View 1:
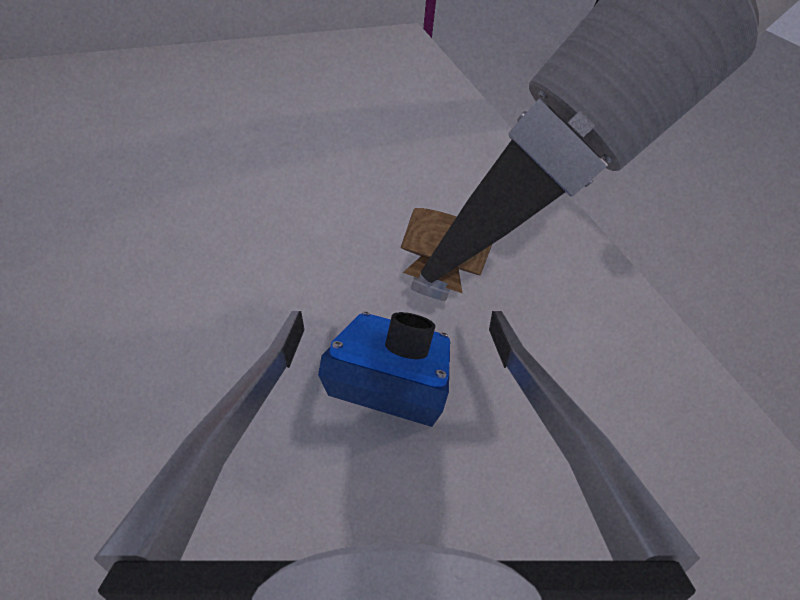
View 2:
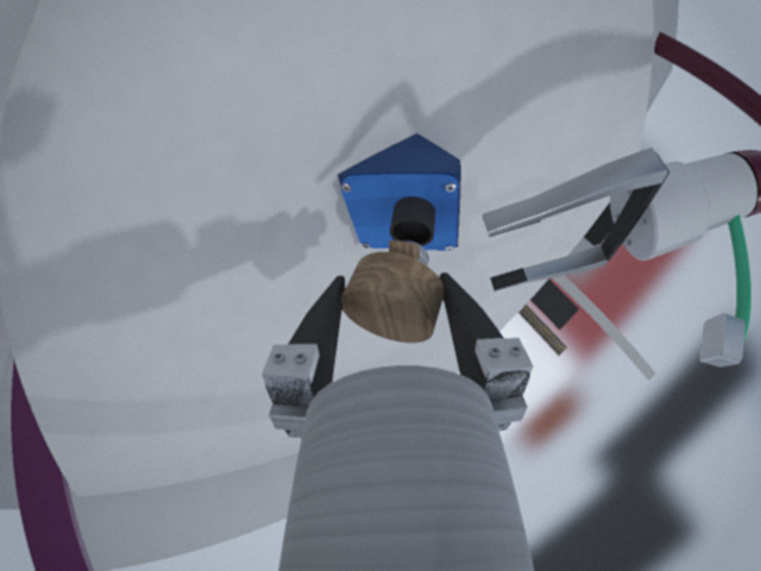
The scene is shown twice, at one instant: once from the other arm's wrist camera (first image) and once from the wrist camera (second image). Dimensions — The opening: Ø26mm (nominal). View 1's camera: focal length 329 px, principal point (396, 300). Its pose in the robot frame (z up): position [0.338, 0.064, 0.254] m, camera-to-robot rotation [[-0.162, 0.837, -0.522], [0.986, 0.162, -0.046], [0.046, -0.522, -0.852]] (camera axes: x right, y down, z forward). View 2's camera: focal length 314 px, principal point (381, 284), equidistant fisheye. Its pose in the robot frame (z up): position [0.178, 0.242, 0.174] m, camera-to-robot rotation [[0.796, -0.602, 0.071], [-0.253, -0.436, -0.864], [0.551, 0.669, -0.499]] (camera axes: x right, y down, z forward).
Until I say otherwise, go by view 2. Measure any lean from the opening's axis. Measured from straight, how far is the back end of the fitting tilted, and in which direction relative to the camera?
3.5°, toward the camera
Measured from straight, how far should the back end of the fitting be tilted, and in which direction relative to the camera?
3.5°, away from the camera
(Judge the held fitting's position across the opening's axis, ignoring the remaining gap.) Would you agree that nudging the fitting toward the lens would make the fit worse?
Yes
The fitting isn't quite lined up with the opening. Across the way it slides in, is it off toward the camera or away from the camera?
toward
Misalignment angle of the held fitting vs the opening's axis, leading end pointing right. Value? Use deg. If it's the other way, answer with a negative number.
10.3
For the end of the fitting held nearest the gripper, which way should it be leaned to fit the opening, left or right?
right
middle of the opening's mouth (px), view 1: (413, 320)
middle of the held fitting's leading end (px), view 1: (427, 295)
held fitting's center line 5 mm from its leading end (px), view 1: (430, 287)
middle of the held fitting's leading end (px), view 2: (410, 253)
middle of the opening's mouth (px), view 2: (411, 233)
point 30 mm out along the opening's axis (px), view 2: (406, 270)
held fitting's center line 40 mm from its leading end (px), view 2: (390, 306)
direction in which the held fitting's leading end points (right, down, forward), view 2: [0.33, -0.80, 0.51]
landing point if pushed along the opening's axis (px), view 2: (413, 229)
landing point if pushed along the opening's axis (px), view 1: (420, 323)
